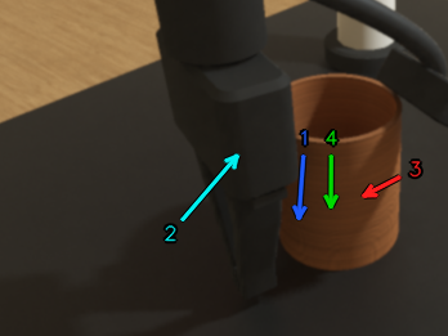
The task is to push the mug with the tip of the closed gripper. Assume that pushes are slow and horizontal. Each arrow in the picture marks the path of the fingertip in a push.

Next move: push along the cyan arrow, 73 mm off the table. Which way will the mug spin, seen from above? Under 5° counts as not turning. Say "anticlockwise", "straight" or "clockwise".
clockwise
